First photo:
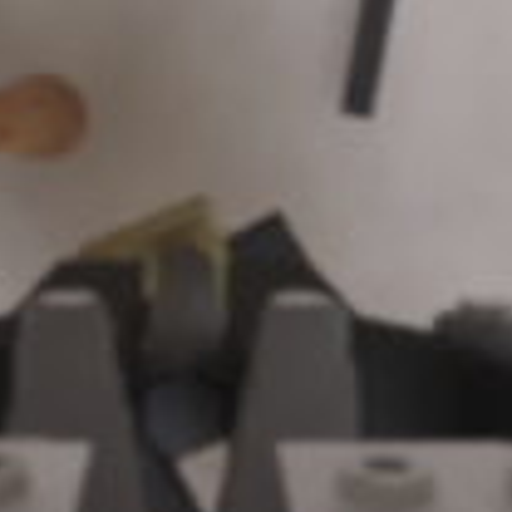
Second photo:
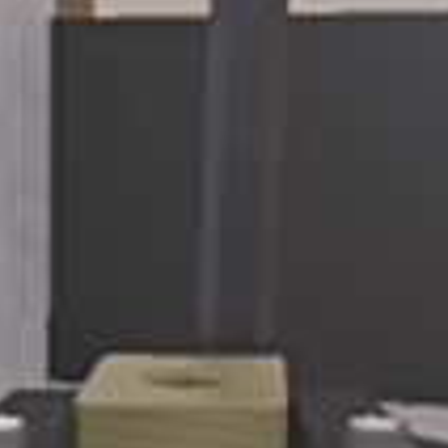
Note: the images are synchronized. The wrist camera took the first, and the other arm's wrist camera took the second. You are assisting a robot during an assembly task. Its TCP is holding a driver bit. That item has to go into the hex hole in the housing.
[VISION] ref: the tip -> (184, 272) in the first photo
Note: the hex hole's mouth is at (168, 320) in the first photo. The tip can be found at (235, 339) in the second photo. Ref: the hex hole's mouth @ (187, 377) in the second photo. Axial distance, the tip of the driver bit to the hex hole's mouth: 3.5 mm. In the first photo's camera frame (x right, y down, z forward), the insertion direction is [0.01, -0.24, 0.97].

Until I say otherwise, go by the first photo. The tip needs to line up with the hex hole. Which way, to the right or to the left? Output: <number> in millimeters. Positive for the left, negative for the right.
3
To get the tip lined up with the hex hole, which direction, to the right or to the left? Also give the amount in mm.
left, 3 mm
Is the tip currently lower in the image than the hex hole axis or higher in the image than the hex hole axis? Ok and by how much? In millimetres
higher, 8 mm
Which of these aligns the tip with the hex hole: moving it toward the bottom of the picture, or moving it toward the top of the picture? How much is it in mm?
down, 8 mm
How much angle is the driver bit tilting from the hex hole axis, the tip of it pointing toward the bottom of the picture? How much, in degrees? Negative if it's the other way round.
2
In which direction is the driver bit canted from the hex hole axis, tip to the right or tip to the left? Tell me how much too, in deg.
left, 1°
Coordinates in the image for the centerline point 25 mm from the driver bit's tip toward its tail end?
(184, 305)
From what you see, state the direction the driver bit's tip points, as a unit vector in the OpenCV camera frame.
[-0.01, -0.20, 0.98]
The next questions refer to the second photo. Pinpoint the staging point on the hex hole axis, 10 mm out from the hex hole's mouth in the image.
(186, 296)
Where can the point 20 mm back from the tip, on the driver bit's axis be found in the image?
(242, 178)
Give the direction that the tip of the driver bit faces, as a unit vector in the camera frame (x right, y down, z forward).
[-0.03, 0.97, 0.24]
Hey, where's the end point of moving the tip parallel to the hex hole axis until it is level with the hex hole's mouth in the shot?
(235, 366)
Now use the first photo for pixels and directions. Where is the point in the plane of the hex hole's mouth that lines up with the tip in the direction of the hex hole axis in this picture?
(185, 267)
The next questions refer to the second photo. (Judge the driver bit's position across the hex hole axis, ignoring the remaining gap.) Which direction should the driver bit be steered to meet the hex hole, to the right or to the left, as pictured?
It should be steered to the left.
